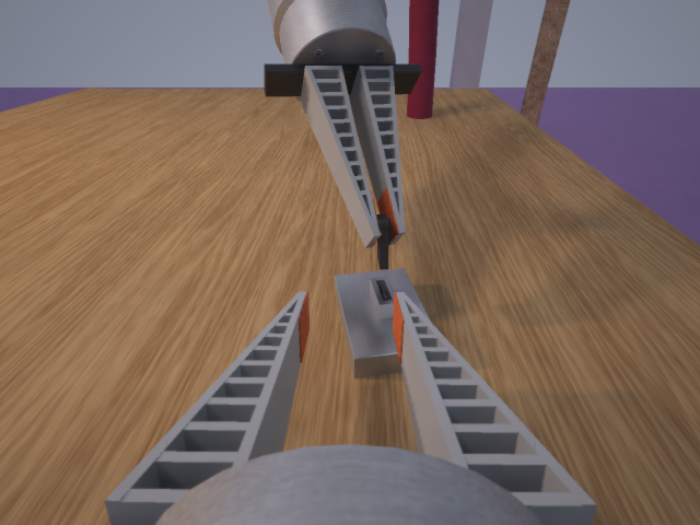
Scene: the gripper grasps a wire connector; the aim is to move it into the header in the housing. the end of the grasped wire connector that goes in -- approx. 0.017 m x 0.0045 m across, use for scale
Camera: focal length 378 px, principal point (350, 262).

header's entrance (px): (383, 289)
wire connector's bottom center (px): (382, 263)
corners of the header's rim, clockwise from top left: (375, 280), (384, 279), (392, 299), (383, 300)
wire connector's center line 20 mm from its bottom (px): (382, 226)
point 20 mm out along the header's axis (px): (385, 257)
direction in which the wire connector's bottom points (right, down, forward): [0.04, 0.94, 0.33]
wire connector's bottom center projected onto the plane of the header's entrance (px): (382, 283)
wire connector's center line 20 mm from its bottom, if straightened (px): (384, 229)
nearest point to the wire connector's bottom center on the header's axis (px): (384, 270)
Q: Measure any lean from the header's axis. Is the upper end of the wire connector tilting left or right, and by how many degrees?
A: Left, 3 degrees
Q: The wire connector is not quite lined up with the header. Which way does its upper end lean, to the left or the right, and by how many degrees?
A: To the left, 3°
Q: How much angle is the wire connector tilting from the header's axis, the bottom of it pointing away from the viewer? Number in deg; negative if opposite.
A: -14
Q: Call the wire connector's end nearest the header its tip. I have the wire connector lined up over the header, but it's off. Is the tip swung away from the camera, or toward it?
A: Toward the camera.
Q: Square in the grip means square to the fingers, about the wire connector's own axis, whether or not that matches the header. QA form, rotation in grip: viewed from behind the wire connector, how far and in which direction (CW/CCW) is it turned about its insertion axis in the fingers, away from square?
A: 18° CW
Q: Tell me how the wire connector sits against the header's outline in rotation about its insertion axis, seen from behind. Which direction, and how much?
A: Clockwise, 10 degrees
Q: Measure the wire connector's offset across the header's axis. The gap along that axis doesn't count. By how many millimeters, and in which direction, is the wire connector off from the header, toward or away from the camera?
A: 5.5 mm away from the camera
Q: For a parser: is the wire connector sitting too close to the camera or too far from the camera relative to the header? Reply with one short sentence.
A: It is too far from the camera.
